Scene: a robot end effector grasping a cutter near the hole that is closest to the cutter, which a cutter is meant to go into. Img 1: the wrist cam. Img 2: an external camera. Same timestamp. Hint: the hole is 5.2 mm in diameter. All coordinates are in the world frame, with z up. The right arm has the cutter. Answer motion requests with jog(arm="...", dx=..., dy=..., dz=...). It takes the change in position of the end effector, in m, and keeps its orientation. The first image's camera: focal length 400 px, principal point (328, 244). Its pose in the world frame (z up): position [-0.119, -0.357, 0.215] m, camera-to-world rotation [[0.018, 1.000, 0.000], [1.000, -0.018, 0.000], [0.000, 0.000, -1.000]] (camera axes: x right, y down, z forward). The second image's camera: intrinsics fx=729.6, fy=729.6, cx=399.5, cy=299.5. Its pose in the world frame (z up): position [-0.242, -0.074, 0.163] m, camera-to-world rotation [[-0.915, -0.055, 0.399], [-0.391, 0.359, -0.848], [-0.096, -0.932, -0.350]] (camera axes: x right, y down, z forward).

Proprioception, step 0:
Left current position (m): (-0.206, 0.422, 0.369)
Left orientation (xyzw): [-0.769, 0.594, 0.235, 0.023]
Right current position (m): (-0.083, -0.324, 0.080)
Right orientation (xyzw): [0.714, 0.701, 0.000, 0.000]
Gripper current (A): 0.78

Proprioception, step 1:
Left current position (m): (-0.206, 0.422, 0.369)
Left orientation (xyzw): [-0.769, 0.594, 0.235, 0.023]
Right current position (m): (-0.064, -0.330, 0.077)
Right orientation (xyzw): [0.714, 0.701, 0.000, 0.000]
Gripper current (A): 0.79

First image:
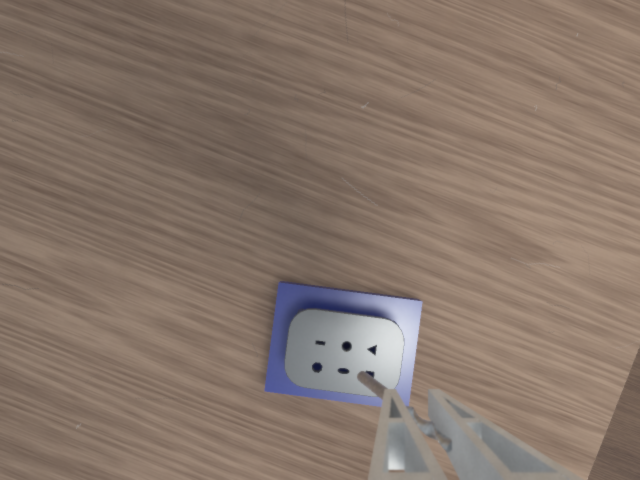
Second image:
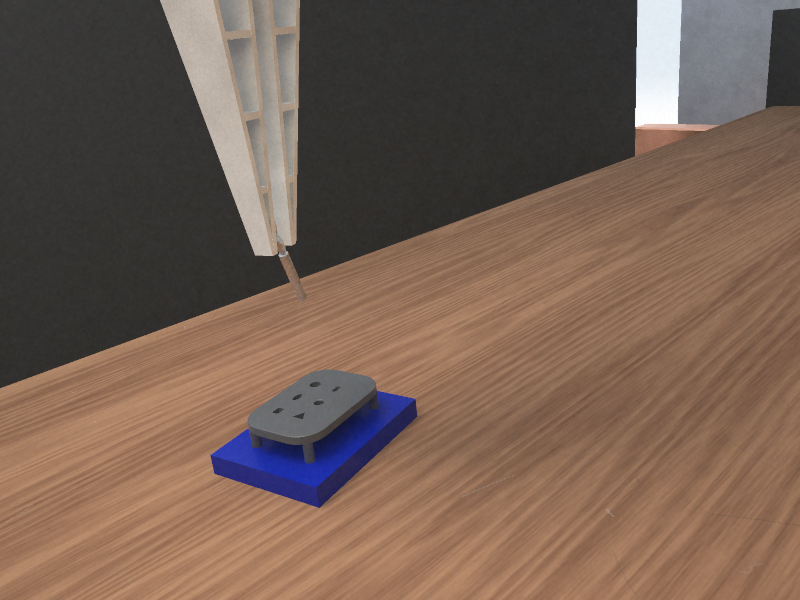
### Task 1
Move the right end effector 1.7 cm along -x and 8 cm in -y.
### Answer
jog(arm="right", dx=-0.017, dy=-0.080, dz=0.000)

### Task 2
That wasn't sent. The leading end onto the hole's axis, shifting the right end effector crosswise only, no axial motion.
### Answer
jog(arm="right", dx=0.002, dy=-0.004, dz=0.000)
